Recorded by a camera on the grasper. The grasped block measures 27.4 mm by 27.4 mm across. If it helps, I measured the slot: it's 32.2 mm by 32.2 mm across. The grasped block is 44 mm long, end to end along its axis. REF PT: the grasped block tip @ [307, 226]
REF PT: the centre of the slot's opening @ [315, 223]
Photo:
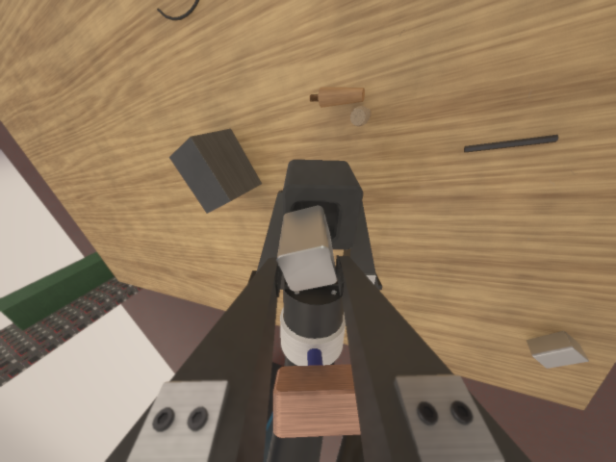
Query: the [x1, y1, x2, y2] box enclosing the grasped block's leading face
[282, 204, 330, 244]
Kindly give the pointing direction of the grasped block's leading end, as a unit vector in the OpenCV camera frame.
[-0.01, -0.55, 0.83]
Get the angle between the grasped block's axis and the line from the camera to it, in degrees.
32 degrees
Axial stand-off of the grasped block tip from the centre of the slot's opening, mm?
6 mm
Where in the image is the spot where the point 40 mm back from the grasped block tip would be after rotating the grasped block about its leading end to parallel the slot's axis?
[308, 265]
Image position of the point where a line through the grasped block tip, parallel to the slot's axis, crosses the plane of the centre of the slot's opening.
[307, 221]
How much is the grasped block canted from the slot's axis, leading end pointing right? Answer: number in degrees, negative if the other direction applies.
0
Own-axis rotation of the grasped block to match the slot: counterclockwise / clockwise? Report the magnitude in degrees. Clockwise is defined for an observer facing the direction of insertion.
clockwise, 17 degrees
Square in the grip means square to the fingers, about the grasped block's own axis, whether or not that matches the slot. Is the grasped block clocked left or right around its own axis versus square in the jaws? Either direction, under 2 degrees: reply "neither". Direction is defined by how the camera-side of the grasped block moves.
left
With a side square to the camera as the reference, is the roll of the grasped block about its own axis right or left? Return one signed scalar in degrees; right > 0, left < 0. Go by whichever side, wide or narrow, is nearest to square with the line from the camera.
-15
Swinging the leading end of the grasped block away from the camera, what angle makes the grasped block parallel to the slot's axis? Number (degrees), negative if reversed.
0
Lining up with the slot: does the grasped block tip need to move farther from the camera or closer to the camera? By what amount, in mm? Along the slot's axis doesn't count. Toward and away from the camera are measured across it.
farther, 2 mm
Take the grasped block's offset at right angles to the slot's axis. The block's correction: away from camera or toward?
Away from the camera.
